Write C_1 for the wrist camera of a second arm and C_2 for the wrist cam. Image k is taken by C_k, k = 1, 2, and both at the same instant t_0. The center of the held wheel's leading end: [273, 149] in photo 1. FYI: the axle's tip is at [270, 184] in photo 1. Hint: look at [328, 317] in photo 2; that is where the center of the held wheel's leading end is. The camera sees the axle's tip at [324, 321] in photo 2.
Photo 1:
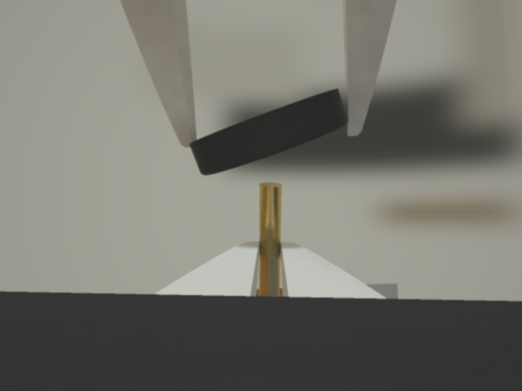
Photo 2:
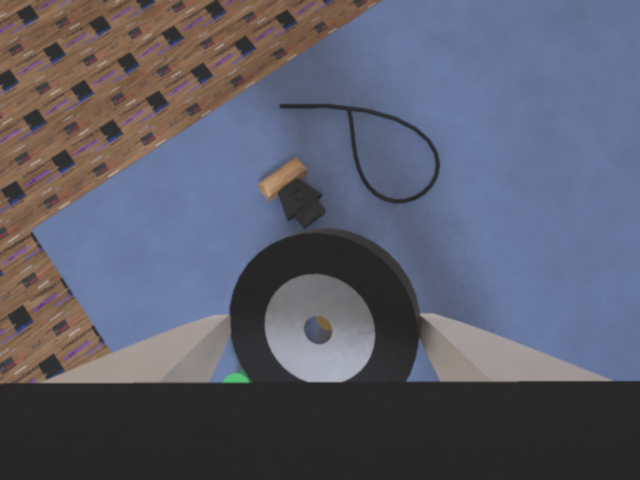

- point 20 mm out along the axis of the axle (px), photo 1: [271, 123]
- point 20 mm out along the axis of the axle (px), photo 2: [331, 347]
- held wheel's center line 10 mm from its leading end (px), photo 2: [319, 328]
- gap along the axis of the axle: 11.2 mm
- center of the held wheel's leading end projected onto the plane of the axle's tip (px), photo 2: [325, 305]
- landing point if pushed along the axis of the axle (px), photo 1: [273, 181]

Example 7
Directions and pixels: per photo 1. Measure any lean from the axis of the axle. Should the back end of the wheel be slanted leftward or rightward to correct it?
It should be slanted rightward.

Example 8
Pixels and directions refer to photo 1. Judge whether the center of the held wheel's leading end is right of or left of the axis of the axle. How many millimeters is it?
right, 1.0 mm

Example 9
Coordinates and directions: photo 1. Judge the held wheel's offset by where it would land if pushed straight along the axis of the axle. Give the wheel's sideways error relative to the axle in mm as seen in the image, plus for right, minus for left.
+1.0 mm

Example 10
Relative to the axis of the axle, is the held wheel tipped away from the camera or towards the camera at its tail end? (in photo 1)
away

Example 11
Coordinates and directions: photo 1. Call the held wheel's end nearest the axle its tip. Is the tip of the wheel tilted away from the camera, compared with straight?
No

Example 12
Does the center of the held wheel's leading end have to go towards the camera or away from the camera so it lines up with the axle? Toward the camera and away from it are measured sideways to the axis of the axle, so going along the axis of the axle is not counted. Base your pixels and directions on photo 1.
towards

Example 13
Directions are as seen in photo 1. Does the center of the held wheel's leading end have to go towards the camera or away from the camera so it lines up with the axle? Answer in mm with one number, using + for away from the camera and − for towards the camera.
-5.4
